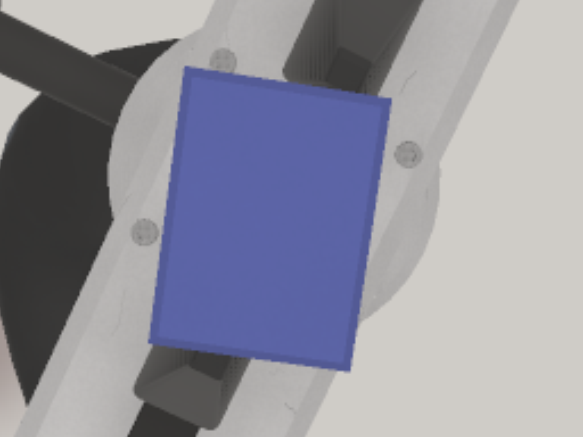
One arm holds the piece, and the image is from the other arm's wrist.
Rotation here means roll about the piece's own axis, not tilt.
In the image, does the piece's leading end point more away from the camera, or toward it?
Toward
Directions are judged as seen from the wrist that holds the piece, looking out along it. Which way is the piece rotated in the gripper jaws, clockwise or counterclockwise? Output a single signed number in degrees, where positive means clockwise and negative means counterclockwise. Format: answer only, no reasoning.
17.4
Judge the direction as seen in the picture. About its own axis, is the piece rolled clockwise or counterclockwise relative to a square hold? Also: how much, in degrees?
Counterclockwise, 17.4 degrees
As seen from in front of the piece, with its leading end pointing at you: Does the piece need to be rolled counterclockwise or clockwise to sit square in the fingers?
Clockwise
